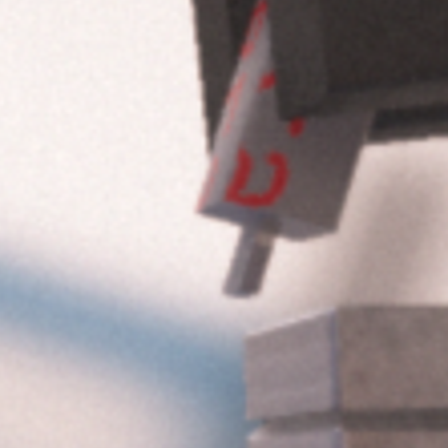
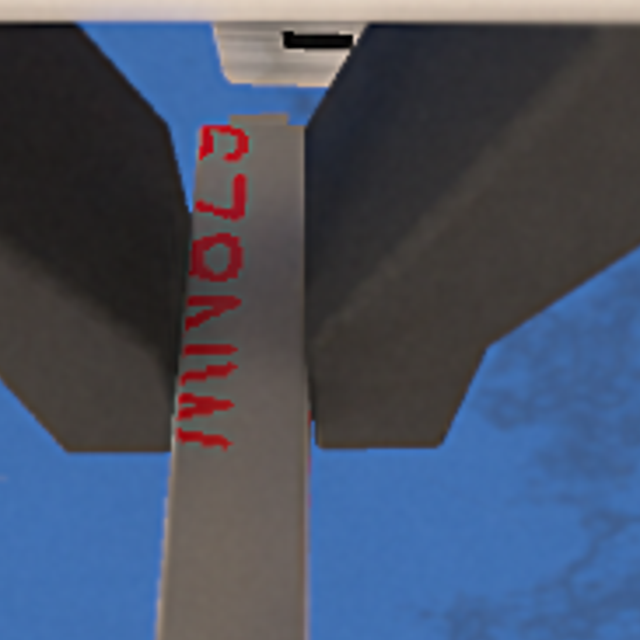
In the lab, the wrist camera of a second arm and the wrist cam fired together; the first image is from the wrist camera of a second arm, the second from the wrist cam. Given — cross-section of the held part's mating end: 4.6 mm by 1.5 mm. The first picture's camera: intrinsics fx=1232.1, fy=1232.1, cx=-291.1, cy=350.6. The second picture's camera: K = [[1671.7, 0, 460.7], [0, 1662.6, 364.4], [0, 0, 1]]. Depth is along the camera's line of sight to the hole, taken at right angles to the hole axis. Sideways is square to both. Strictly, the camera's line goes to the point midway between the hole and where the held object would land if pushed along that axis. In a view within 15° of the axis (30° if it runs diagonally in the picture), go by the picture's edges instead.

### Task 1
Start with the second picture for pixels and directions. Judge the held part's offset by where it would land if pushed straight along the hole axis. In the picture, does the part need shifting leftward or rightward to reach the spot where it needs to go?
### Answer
It needs shifting rightward.

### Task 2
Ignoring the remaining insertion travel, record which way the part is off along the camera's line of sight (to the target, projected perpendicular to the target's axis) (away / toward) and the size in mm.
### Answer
Away, 7.8 mm

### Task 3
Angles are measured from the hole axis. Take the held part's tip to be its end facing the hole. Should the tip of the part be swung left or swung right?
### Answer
It should be swung right.

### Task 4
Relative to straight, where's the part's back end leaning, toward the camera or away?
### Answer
It's leaning toward the camera.

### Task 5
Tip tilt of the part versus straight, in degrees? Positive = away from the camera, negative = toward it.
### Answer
+18°

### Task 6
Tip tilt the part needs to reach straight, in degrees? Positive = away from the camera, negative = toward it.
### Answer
-18°
